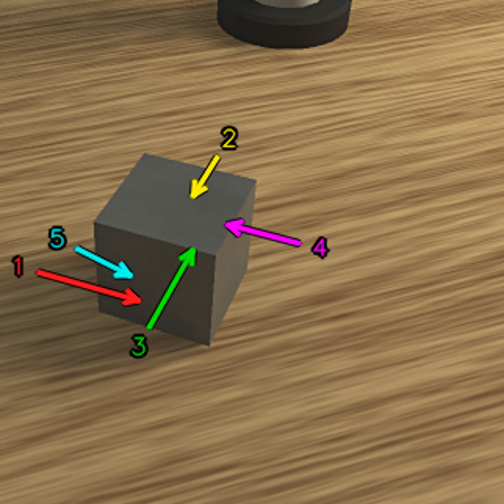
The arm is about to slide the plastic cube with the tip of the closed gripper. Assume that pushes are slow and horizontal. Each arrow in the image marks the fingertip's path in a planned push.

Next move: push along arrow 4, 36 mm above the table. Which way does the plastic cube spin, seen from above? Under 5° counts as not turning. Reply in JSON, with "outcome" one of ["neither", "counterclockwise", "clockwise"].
{"outcome": "counterclockwise"}
